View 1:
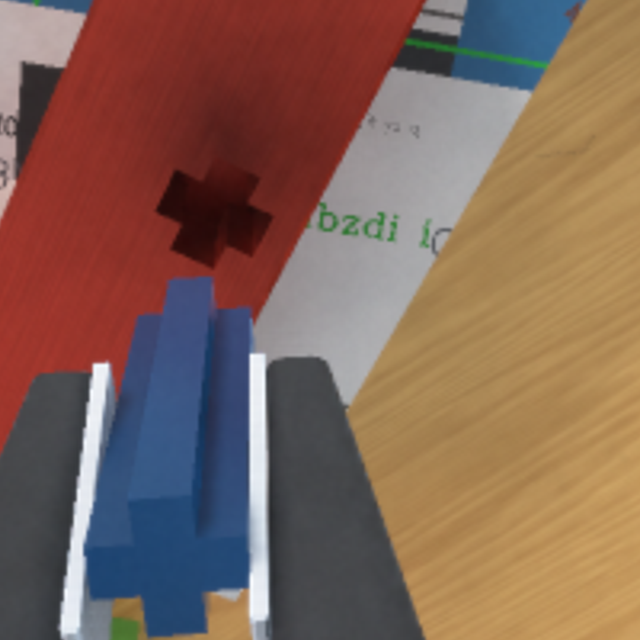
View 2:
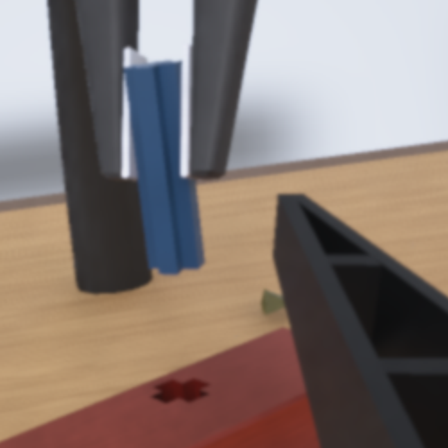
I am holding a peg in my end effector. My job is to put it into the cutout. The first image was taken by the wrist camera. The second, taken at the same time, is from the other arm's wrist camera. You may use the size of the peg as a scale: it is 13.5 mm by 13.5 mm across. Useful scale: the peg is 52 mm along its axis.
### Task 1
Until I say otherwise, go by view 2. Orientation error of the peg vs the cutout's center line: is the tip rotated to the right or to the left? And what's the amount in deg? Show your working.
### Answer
Tip at [177, 265]
50 mm back along its center line: [153, 71]
If it were straight, that would be at [156, 70]
The difference has a component of 3.3 px to the left
At about 4.08 px/mm, that's 3.3 / 4.08 = 0.8 mm
Its tail end leans asin(0.8 / 50) = 1° that way, so its tip points to the right
Final answer: 1° right
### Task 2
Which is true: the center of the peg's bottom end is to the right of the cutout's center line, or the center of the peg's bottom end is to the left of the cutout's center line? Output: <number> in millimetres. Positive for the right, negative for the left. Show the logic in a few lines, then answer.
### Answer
Tip at [177, 265], cutout at [180, 390]
Gap along the axis ≈ 33.0 mm
Pushed straight in, it lands at [189, 386]
Its miss has a component of 9.5 px to the right
Scale that way ≈ 3.81 px/mm
Offset = 9.5 / 3.81 = 2.5 mm
Final answer: 2.5
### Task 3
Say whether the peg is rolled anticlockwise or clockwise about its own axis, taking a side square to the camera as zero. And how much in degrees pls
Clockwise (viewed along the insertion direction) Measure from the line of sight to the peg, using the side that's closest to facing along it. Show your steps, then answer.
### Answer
Across its tip, its midline runs from [152, 265] to [202, 265]
Square to the camera, that would run from [151, 269] to [203, 262]
So it's rolled about 22° clockwise
Final answer: 22° clockwise
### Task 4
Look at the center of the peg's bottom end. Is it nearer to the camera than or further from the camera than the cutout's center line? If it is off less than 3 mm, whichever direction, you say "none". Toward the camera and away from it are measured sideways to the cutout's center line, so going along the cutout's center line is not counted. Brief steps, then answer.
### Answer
View 2: tip at [177, 265], cutout at [180, 390]
View 1: tip at [196, 330], cutout at [214, 214]
Let g be the gap along the axis, d the offset away from view 2's camera, and s the offset to the right in view 2
s ≈ 2.5 mm
In view 2 it looks 31.2 mm out along the axis: 0.92 g + 0.4 d = 31.2
In view 1 it looks 14.0 mm out along the axis: 0.33 g + 0.8 d + 0.5 s = 14.0
Solving: g = 32.9 mm, d = 2.4 mm
Final answer: none
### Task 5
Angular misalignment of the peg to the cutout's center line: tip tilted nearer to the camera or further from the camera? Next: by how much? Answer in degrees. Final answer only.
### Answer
2° further
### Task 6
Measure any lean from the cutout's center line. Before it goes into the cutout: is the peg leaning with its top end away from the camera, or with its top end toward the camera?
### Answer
toward
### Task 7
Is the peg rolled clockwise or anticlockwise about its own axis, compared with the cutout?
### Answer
Anticlockwise
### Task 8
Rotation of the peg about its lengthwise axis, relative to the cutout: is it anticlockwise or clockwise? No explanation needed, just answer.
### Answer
Anticlockwise
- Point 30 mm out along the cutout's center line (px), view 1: [207, 296]
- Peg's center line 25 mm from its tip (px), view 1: [185, 423]
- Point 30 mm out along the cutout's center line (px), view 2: [169, 280]
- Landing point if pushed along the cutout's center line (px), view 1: [206, 235]
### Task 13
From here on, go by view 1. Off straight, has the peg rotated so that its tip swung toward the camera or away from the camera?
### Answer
Away from the camera
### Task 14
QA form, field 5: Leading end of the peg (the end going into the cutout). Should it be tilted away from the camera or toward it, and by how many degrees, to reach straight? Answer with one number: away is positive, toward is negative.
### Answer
-2°
